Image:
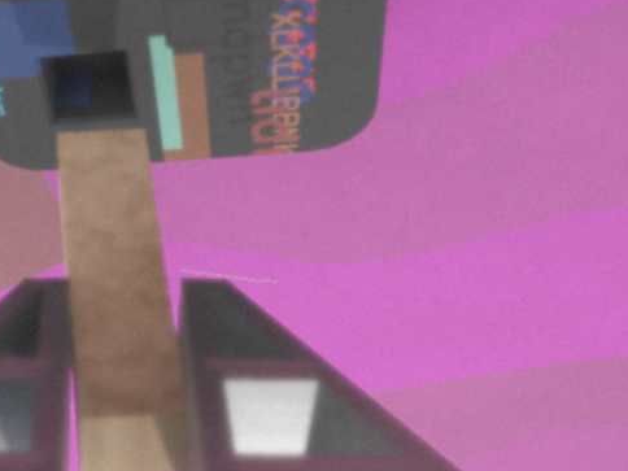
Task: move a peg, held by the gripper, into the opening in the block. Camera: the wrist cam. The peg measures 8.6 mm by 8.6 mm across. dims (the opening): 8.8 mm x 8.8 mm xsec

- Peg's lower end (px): (100, 164)
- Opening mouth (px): (87, 88)
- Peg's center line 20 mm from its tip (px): (117, 311)
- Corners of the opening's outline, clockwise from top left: (38, 60), (125, 53), (134, 115), (53, 122)
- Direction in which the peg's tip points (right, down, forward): [-0.05, -0.77, 0.63]
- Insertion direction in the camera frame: [0.05, -0.85, 0.53]
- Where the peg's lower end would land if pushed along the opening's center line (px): (103, 98)

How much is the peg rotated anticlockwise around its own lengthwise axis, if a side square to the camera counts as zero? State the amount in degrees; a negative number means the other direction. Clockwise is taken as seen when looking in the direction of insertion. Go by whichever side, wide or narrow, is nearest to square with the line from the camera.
-5

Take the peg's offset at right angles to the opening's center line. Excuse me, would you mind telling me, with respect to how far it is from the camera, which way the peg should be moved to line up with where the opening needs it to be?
Nearer the camera

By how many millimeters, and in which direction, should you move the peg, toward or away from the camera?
1.3 mm toward the camera

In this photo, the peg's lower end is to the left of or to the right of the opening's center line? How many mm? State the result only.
1.7 mm right

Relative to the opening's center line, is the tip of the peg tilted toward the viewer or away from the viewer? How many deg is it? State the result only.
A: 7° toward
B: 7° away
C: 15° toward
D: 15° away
B

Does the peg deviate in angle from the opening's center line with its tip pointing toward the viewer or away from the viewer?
Away

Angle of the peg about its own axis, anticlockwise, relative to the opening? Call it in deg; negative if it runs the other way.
-8

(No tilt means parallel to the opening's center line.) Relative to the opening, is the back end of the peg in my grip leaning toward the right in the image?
Yes

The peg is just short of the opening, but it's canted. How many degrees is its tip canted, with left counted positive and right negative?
+6°
